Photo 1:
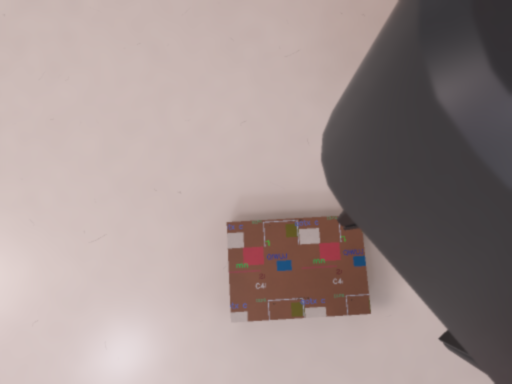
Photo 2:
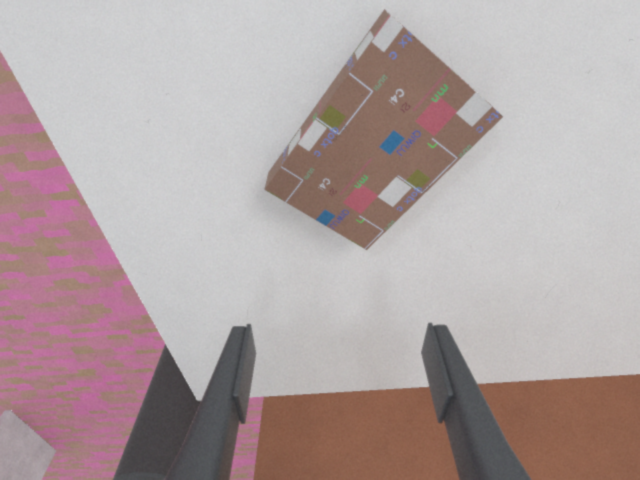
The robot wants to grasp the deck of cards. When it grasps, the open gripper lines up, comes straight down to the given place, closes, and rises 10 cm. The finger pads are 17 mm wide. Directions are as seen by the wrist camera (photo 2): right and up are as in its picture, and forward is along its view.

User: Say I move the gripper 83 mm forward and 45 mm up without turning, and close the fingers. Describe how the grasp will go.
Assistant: A finger hits the deck of cards on the way in.
